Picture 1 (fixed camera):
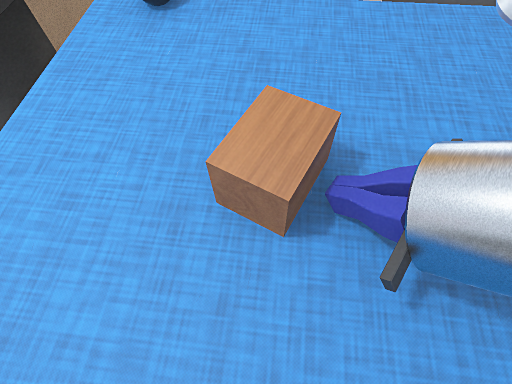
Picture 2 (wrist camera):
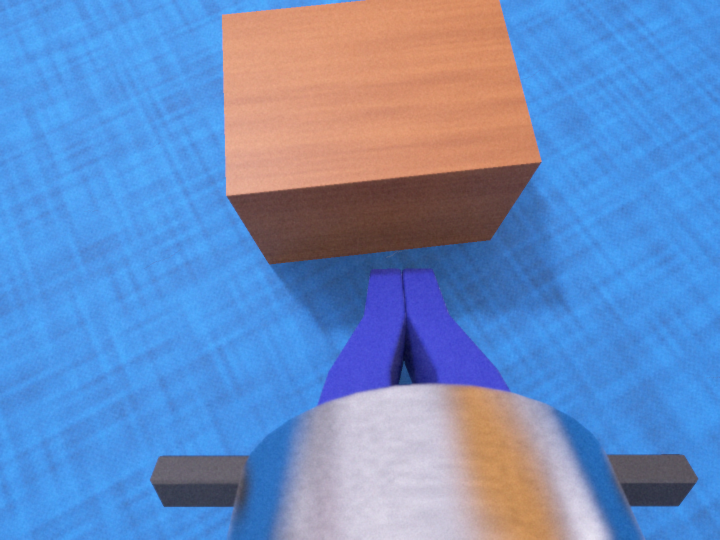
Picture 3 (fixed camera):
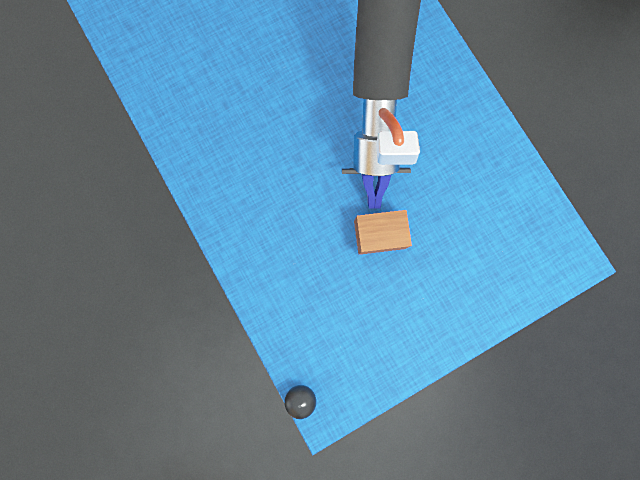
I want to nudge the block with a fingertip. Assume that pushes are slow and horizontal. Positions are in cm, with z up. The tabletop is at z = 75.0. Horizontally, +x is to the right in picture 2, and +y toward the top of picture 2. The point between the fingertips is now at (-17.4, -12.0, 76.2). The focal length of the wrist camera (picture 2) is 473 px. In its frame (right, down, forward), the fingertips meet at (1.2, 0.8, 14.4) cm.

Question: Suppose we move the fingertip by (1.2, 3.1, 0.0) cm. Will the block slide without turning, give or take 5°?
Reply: No.
